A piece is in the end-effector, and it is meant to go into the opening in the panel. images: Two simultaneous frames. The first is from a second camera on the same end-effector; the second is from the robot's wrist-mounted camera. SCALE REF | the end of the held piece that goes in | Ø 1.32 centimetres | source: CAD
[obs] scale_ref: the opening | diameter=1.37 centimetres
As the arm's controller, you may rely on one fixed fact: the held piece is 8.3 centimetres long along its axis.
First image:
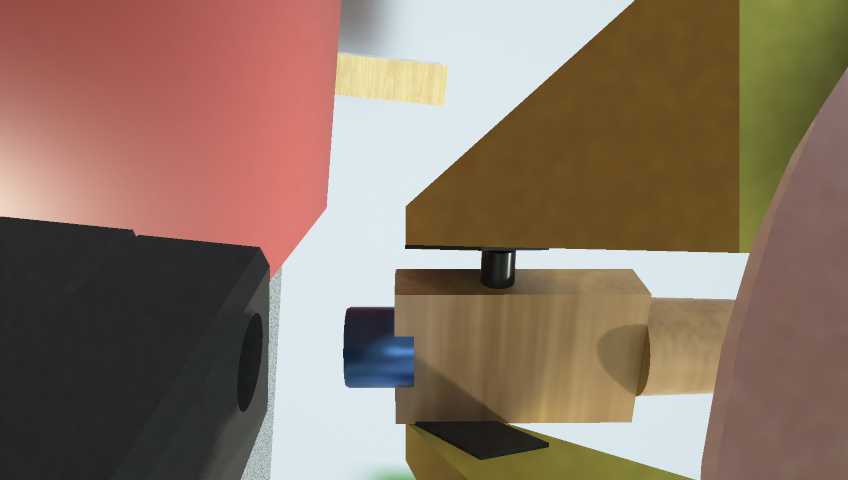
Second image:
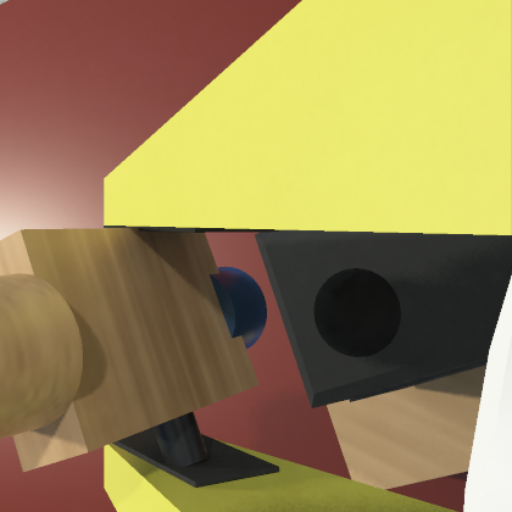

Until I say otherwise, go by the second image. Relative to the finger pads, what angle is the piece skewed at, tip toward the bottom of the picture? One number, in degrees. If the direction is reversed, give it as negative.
0
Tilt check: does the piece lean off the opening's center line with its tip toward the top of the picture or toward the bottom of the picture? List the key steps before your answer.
Tip at x=229, y=309
30 mm back along its center line: x=116, y=331
If it were straight, that would be at x=117, y=307
The difference has a component of 24.9 px toward the bottom of the picture
At about 8.19 px/mm, that's 24.9 / 8.19 = 3.0 mm
Its rear end leans asin(3.0 / 30) = 6° that way, so its tip points toward the top of the picture
Answer: up
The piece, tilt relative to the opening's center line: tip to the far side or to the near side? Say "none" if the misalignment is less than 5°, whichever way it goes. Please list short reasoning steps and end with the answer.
If it were straight, the piece would be seen about 27° from end-on
It's seen about 28° from end-on
Its rear end leans 28 - 27 = 1° to the far side, so its tip points to the near side
Answer: none
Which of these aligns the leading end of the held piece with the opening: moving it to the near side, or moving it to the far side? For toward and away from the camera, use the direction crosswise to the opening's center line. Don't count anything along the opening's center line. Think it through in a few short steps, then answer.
The second image: tip at x=229, y=309, opening at x=356, y=312
The first image: tip at x=346, y=347, opening at x=250, y=361
Let g be the gap along the axis, d the offset away from the second image's camera, and s the offset downward in the second image
s ≈ -0.1 mm
In the second image it looks 18.8 mm out along the axis: 0.32 g + 0.95 d = 18.8
In the first image it looks 14.8 mm out along the axis: 0.98 g + 0.2 d - 0.05 s = 14.8
Solving: g = 11.9 mm, d = 15.8 mm
Answer: near side
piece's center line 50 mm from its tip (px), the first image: x=648, y=345
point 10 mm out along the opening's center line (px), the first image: x=322, y=368
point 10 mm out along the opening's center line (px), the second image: x=333, y=311
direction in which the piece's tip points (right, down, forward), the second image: [0.57, 0.00, 0.82]
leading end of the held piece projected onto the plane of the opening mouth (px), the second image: x=262, y=310
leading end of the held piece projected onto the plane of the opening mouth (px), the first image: x=274, y=339
